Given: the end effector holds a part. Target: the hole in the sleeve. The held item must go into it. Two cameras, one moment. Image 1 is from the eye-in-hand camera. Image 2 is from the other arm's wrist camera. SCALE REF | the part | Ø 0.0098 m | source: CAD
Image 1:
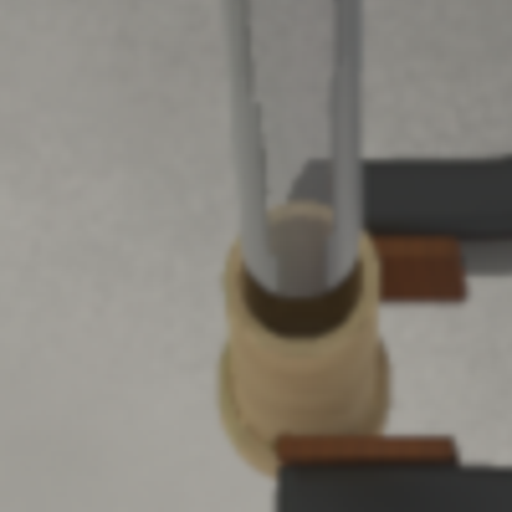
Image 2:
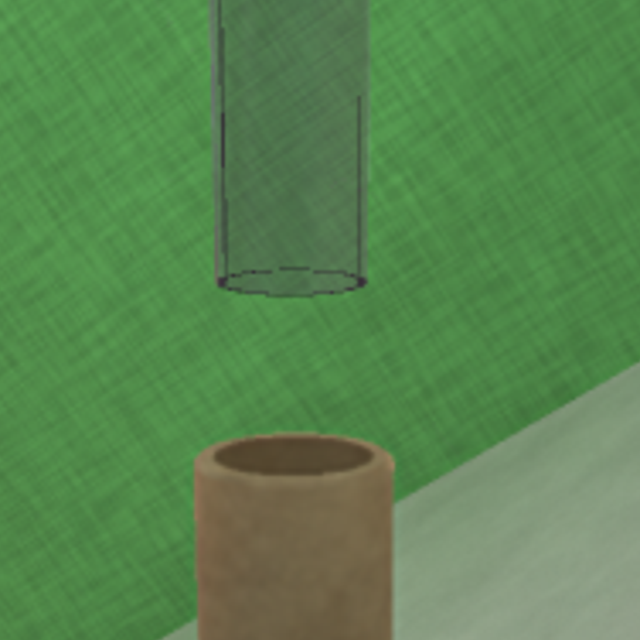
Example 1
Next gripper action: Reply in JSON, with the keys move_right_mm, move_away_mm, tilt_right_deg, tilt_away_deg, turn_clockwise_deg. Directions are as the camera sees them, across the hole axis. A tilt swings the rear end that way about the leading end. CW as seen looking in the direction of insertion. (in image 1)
{"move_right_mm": 0.0, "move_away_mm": 0.0, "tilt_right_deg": 0, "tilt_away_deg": 0, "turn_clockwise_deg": 0}
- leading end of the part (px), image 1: (300, 237)
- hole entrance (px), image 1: (301, 278)
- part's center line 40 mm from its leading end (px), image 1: (293, 65)
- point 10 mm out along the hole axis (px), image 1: (300, 241)
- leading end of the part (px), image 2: (291, 282)
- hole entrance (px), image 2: (293, 455)
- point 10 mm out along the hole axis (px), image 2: (291, 302)
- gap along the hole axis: 11.3 mm
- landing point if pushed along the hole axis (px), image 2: (293, 455)
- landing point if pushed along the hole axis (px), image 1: (301, 278)

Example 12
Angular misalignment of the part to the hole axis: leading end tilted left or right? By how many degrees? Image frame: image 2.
0°

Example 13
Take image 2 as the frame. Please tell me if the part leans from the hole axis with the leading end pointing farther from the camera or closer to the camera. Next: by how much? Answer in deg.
0°
